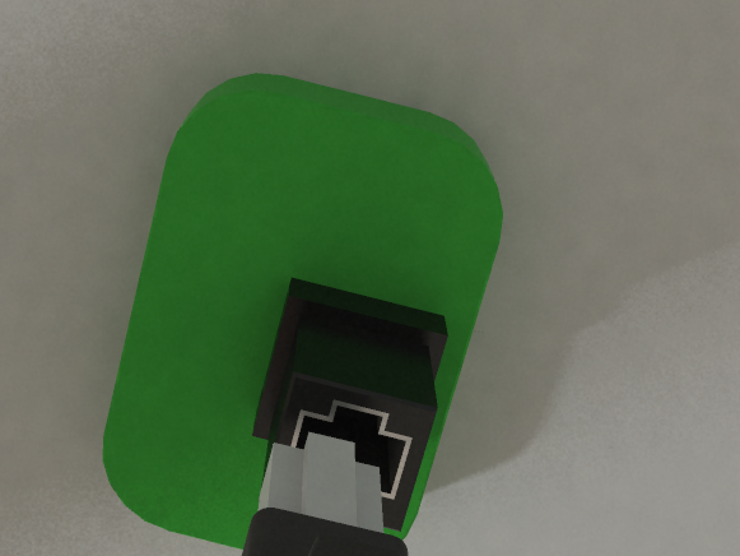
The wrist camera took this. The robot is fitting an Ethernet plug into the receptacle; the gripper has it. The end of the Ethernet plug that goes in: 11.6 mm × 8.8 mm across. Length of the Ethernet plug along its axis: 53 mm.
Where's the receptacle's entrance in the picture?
(347, 454)
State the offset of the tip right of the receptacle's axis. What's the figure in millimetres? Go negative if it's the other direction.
-3.1
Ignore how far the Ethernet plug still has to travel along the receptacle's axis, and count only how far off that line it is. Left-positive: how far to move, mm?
-3.1 mm
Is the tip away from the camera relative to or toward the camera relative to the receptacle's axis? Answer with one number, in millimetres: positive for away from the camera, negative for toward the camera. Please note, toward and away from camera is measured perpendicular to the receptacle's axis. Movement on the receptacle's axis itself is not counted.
-1.4
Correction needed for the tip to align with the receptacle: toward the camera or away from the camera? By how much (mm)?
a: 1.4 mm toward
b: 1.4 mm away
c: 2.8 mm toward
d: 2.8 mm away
b
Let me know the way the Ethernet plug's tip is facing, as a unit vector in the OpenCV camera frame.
[0.04, -0.25, 0.97]
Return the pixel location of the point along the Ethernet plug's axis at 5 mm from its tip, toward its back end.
(318, 509)
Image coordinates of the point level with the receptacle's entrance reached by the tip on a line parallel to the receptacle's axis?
(321, 442)
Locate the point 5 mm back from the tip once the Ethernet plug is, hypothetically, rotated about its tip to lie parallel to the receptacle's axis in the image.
(317, 507)
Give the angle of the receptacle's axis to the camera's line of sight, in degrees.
31 degrees
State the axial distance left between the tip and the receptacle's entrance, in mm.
7.5 mm
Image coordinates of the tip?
(319, 479)
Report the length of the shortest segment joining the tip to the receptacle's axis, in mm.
3.4 mm
